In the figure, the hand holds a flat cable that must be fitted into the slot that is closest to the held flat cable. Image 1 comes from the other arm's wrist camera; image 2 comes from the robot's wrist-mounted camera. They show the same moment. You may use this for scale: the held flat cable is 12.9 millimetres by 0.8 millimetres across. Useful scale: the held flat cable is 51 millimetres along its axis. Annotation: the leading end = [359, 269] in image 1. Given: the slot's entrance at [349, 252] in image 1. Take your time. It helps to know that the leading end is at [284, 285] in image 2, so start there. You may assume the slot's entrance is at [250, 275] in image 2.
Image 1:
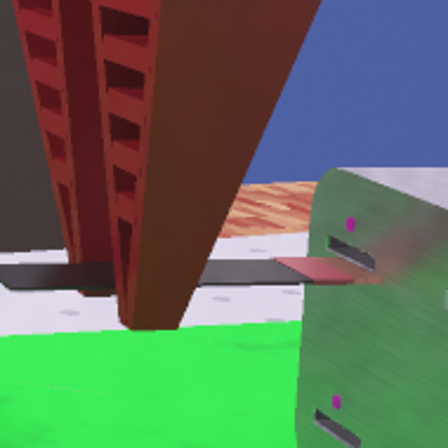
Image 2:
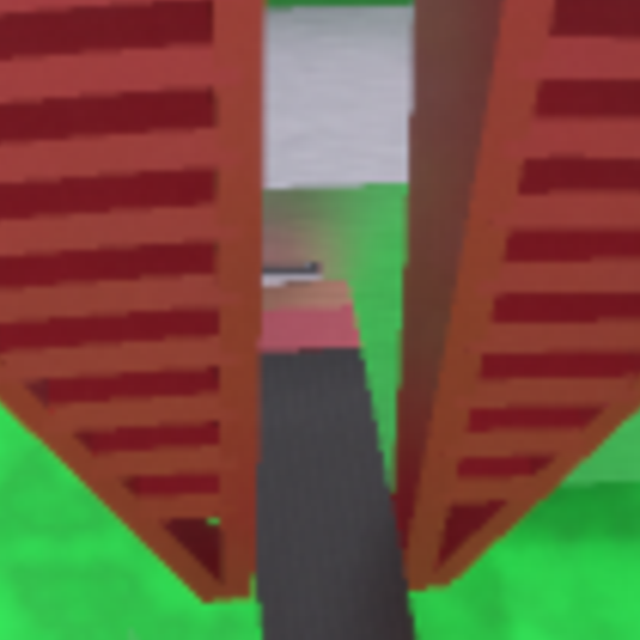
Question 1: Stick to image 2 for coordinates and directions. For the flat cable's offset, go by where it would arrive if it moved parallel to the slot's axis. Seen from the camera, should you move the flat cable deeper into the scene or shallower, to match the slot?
Shallower
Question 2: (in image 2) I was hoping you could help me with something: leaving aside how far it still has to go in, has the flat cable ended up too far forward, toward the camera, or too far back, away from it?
back
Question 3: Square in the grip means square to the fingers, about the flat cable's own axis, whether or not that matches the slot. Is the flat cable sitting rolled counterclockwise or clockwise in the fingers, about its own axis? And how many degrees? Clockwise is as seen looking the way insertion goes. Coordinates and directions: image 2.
0.0°
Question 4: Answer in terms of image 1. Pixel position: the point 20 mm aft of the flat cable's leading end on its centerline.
[223, 272]
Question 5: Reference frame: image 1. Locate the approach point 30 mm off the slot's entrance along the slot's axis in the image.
[145, 256]
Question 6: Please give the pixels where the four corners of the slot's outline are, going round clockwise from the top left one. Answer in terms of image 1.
[327, 236], [374, 258], [373, 270], [326, 247]
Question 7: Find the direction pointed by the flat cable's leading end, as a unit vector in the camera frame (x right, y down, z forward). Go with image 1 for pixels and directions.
[0.95, 0.01, 0.33]
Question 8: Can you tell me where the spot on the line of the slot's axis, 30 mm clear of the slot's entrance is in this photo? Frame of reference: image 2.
[280, 493]
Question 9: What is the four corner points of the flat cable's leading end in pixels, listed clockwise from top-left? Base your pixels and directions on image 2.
[220, 286], [347, 280], [347, 285], [220, 292]
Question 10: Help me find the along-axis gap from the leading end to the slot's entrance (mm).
0 mm
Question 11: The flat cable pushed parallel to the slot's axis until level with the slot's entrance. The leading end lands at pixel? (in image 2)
[284, 284]
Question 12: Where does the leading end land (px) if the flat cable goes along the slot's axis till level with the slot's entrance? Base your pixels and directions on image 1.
[360, 269]
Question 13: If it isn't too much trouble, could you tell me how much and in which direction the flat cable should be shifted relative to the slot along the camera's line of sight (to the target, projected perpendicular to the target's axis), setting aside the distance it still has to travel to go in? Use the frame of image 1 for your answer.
3 mm away from the camera
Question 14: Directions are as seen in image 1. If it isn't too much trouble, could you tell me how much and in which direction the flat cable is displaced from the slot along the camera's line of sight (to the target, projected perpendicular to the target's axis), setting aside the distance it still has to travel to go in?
3 mm toward the camera
